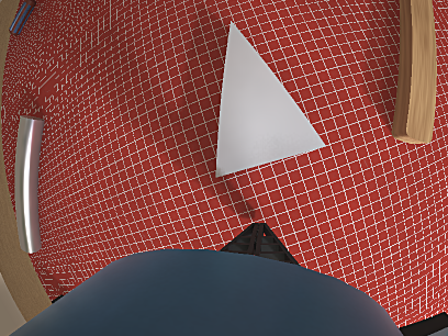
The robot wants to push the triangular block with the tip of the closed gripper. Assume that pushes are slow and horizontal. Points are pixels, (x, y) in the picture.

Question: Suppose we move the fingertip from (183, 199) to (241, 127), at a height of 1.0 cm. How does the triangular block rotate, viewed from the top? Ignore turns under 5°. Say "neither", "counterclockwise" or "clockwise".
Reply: counterclockwise
